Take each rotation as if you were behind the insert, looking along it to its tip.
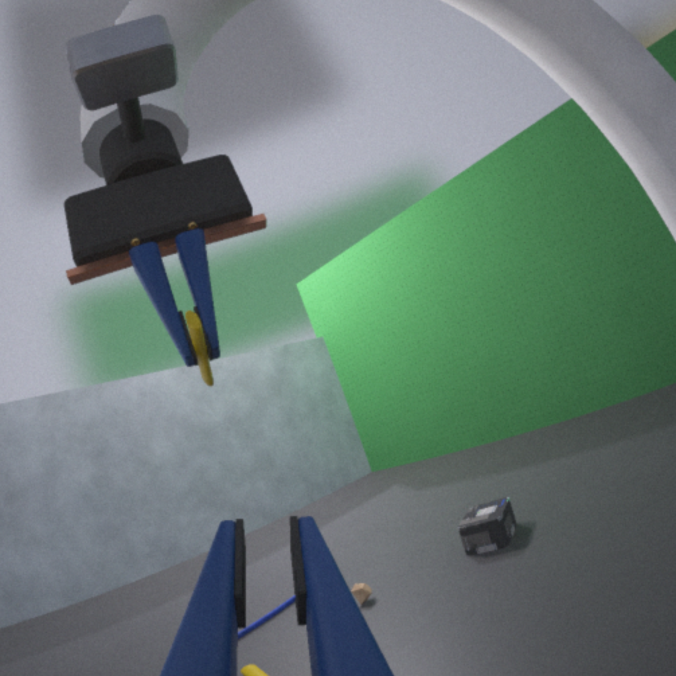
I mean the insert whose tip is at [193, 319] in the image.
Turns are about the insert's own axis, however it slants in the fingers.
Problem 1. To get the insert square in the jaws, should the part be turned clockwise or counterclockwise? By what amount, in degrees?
Counterclockwise, 11 degrees

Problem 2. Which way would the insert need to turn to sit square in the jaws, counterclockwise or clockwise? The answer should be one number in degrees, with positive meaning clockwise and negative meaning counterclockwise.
-11
